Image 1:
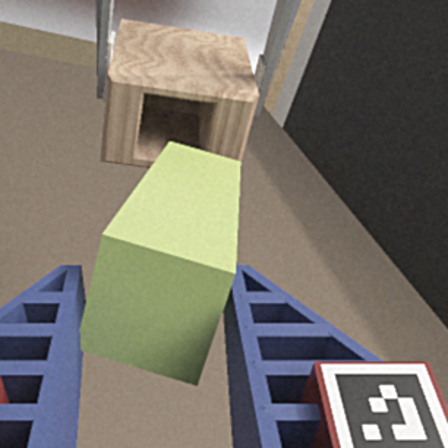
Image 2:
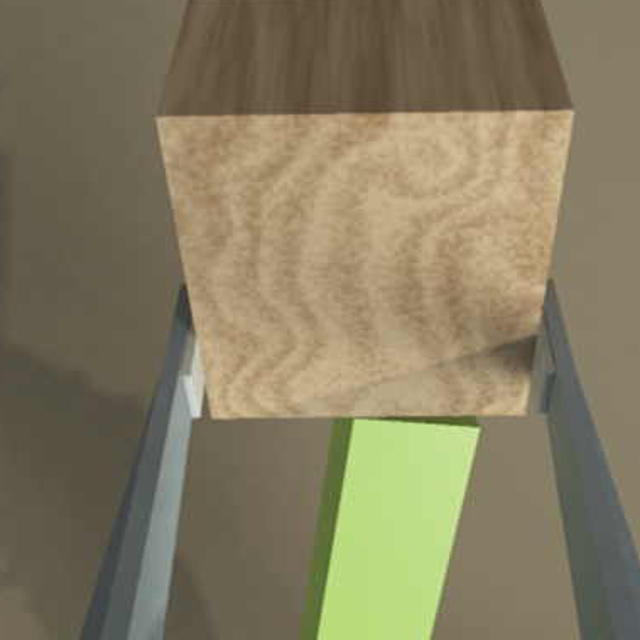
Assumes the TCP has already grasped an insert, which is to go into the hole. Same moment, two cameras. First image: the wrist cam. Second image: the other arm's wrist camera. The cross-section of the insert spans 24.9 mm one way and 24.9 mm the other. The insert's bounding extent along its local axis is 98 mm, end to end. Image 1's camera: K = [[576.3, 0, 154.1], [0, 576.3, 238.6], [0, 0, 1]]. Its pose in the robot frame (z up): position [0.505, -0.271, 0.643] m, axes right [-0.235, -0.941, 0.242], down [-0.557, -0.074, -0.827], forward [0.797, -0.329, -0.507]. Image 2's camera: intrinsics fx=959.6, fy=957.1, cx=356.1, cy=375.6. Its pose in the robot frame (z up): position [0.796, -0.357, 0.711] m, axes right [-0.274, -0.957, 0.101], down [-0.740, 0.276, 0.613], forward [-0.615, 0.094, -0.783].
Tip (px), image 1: (195, 186)

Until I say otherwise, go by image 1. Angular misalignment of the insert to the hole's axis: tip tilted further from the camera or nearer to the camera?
Further
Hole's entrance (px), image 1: (173, 131)
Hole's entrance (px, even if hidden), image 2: (362, 352)

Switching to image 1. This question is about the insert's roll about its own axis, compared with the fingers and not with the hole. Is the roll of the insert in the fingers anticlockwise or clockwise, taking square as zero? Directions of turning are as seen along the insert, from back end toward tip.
Clockwise
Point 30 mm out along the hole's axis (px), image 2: (364, 457)
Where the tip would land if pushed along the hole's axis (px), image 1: (194, 156)
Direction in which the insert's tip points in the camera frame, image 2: [0.14, -0.88, -0.46]
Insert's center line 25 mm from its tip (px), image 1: (188, 205)
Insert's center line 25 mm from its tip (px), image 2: (388, 492)

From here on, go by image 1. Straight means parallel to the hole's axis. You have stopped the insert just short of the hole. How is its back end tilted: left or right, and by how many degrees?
Left, 6°

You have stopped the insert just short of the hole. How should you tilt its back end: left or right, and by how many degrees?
Right, 6°
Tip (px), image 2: (408, 392)
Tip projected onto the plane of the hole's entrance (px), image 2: (410, 319)

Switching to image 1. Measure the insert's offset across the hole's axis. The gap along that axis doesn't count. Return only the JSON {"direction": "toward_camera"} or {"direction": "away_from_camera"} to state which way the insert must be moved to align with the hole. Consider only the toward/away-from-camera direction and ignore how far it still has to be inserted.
{"direction": "toward_camera"}

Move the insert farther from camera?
No
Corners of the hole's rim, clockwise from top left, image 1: (143, 94), (215, 104), (201, 165), (135, 156)
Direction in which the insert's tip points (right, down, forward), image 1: [0.15, -0.33, 0.93]

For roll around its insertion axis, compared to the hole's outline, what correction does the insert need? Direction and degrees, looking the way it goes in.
Counterclockwise 5°

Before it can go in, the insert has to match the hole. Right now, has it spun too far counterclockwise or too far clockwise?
clockwise
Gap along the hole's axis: 20 mm

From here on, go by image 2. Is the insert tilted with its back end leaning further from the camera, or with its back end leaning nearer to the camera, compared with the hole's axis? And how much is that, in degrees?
18° nearer
